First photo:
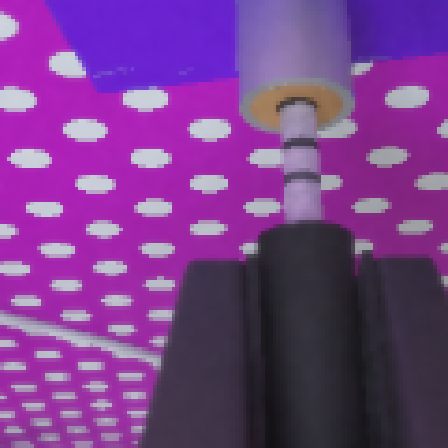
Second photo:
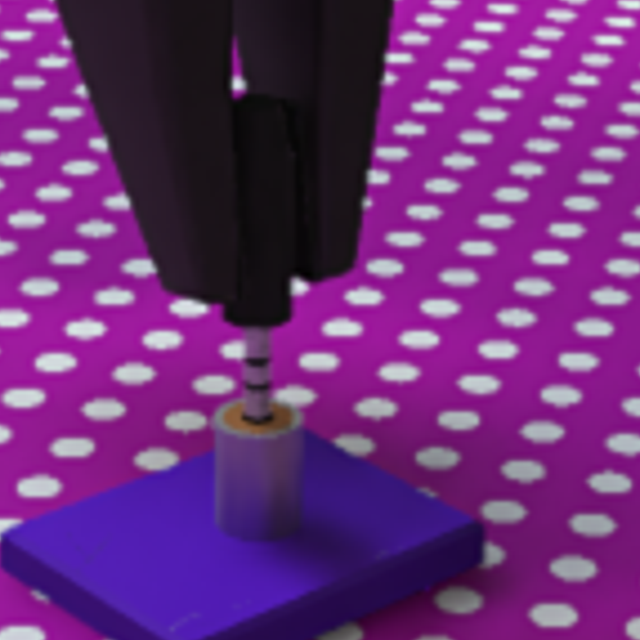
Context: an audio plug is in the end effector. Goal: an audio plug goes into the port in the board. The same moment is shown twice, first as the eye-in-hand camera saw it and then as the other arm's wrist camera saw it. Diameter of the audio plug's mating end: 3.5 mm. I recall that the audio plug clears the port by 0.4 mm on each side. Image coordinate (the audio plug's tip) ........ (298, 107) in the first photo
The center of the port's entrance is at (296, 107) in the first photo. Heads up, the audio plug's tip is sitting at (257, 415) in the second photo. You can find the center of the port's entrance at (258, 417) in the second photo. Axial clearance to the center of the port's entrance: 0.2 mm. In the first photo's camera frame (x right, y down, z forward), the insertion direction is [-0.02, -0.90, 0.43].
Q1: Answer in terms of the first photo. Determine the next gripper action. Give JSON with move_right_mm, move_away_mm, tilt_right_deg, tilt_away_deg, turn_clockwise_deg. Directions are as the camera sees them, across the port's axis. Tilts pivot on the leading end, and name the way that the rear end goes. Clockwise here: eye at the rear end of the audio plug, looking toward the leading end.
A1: {"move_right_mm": -0.1, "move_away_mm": 0.2, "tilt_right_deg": 0, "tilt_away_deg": 0, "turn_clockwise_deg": 0}
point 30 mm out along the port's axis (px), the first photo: (312, 410)
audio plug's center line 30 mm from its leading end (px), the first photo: (314, 412)
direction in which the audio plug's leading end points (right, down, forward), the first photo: [-0.02, -0.90, 0.43]
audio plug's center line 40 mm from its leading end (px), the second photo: (255, 114)
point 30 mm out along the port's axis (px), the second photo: (256, 195)
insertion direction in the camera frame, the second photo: [-0.04, 0.86, 0.51]
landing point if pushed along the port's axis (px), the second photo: (257, 416)
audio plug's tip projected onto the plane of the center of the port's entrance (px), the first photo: (297, 106)
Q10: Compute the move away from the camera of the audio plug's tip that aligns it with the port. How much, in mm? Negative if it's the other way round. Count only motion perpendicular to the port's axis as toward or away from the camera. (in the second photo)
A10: -0.2
